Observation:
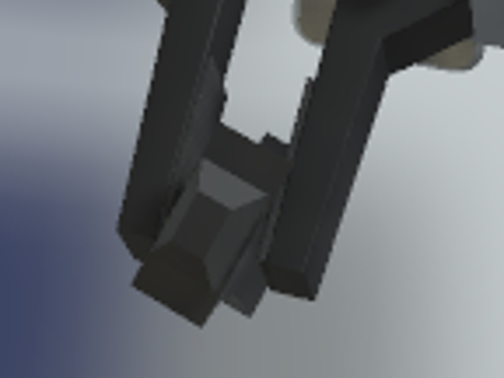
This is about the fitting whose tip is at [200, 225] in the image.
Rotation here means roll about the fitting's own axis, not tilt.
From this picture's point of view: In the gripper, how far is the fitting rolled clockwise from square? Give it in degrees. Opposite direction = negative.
18
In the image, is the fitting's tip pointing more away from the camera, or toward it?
toward
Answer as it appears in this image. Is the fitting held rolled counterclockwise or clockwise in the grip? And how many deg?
18° clockwise
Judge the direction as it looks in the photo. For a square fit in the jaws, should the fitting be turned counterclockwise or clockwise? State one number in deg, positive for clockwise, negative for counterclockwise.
-18
